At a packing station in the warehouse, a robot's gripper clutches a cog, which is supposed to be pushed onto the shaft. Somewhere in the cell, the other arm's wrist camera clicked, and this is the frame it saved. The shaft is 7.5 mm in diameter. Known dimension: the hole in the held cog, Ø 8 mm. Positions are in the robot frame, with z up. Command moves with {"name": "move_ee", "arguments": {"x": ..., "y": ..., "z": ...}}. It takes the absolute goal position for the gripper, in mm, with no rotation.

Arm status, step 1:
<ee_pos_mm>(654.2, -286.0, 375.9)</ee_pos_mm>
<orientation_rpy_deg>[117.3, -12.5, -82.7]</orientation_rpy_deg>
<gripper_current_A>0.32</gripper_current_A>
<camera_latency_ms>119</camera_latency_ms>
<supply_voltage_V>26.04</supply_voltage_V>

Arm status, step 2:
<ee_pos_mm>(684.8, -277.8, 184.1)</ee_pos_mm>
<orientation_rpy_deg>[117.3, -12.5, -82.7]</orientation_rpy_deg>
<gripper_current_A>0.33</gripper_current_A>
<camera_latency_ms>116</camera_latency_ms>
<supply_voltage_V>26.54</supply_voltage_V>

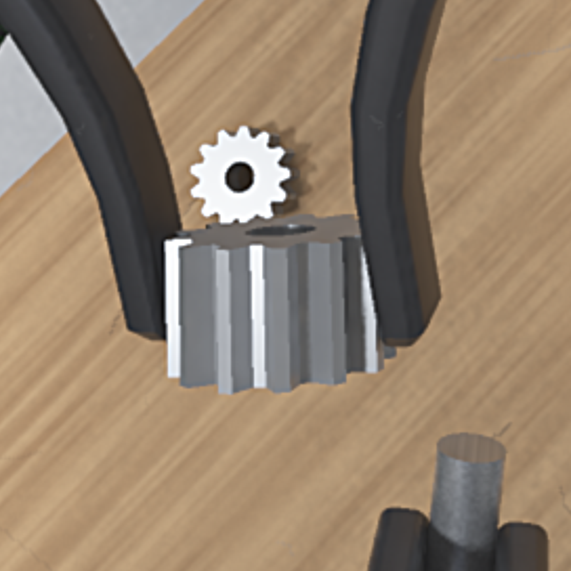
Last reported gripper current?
0.33 A
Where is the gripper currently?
(684.8, -277.8, 184.1)
